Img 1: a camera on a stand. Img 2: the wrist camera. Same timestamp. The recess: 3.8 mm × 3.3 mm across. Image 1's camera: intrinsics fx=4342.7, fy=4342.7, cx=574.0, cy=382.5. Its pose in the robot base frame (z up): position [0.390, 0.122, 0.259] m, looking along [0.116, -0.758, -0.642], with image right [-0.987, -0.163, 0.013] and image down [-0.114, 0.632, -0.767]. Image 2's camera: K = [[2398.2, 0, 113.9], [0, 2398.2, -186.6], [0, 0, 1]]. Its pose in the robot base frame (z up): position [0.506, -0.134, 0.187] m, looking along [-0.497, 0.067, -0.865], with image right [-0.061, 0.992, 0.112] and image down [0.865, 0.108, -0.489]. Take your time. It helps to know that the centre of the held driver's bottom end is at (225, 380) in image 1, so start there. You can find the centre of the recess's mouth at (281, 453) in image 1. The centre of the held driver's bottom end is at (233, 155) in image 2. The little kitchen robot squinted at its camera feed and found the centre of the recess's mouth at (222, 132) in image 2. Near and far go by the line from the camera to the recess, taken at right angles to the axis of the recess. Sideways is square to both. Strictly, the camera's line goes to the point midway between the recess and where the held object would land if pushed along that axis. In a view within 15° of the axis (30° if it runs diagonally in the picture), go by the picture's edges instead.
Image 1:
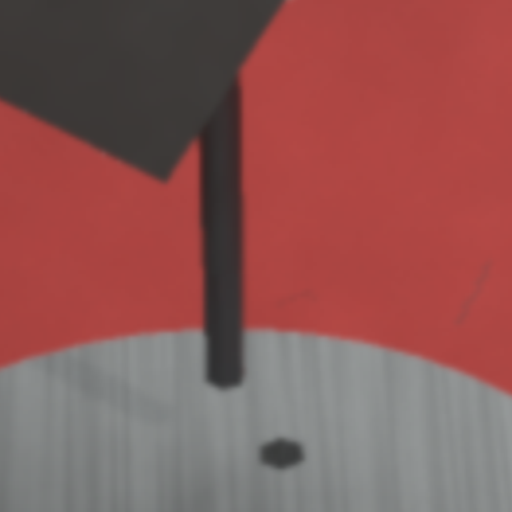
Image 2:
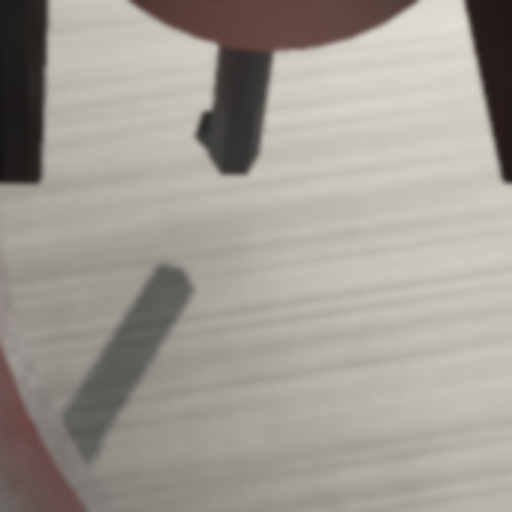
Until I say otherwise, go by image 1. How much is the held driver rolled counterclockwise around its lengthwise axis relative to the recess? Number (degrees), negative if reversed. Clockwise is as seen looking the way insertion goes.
-10.8
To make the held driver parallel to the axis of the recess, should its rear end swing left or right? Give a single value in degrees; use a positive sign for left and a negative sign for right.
+1.3
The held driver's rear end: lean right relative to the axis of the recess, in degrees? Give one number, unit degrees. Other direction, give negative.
+1.3
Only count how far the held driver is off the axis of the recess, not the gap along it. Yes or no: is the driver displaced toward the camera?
No
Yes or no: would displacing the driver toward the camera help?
Yes
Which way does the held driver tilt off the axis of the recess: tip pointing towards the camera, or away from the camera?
Towards
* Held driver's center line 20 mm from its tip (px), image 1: (220, 144)
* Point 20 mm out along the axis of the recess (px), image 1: (273, 241)
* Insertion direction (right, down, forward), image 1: [-0.01, 0.77, 0.64]
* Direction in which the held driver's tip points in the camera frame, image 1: [-0.03, 0.83, 0.55]
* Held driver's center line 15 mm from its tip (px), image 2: (245, 53)
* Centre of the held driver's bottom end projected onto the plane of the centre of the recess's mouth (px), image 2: (217, 193)
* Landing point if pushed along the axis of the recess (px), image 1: (228, 446)
